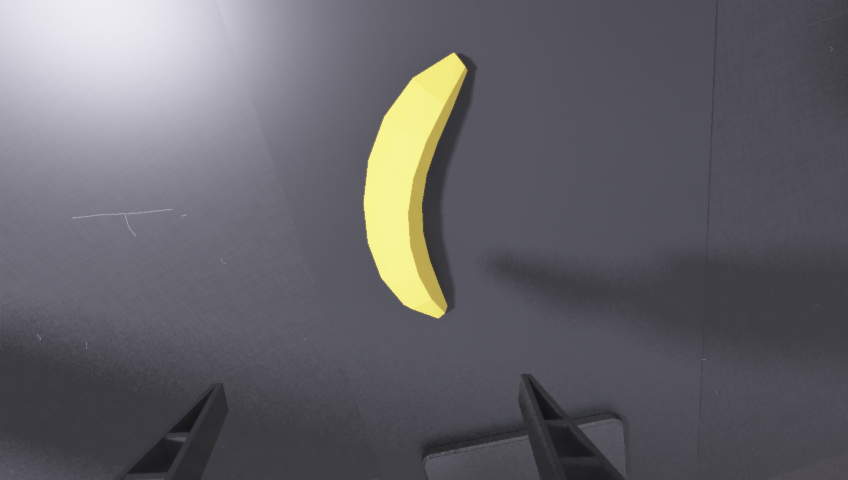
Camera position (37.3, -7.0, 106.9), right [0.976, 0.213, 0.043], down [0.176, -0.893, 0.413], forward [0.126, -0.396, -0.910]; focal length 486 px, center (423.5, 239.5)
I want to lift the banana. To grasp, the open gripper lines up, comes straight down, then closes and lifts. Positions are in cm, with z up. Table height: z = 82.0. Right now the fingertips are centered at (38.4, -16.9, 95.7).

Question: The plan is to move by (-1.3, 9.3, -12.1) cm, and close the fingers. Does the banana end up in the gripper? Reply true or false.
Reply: false

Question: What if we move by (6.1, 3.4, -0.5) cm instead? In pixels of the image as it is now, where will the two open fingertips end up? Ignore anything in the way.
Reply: (454, 322) and (745, 314)

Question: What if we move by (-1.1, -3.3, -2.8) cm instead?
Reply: (216, 406) and (449, 399)
